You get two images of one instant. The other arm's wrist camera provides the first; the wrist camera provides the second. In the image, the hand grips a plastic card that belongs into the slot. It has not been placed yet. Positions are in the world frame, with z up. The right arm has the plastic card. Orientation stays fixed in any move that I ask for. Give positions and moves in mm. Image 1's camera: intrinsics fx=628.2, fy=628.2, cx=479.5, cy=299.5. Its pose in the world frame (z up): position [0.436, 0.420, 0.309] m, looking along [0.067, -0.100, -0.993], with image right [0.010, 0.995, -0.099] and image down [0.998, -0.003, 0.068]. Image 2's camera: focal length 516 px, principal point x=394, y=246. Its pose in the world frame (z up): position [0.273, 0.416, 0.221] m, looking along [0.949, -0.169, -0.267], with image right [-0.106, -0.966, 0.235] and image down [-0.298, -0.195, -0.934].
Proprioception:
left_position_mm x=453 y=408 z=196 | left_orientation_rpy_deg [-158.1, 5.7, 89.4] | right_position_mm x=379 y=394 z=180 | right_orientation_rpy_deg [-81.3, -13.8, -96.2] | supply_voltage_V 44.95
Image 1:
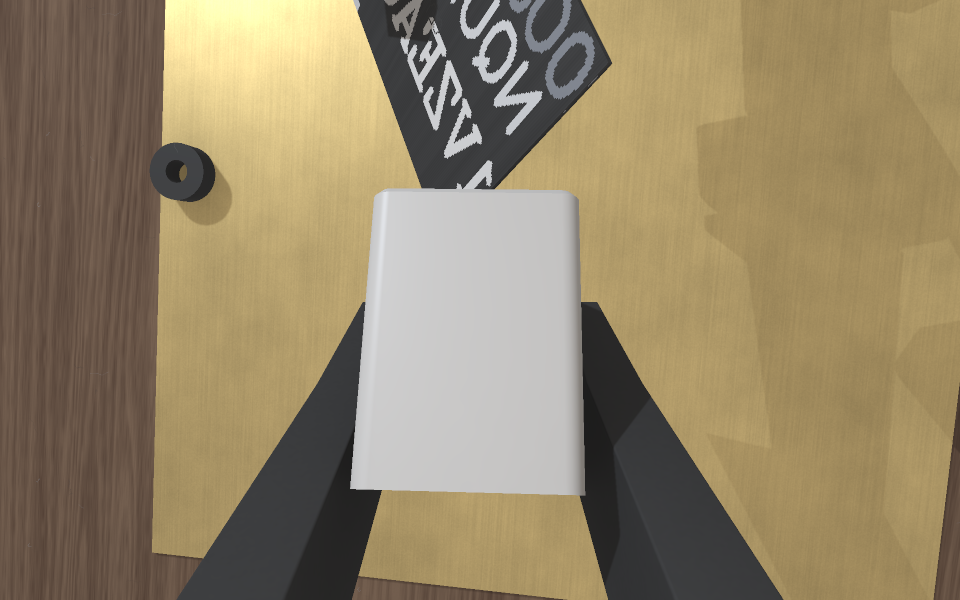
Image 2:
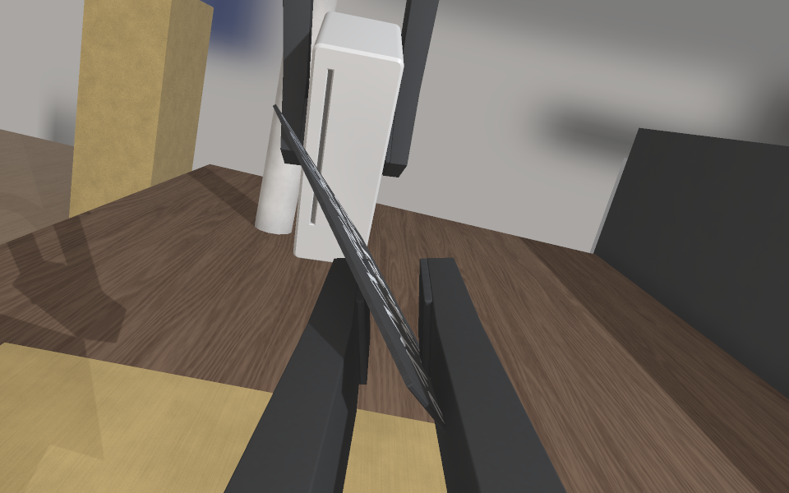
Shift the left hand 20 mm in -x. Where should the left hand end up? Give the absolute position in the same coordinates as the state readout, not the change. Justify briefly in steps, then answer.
Now at x=453 y=408 z=196
Move by x=-20 y=0 z=0
x: 453 - 20 = 433
y: 408 + 0 = 408
z: 196 + 0 = 196
=> x=433 y=408 z=196
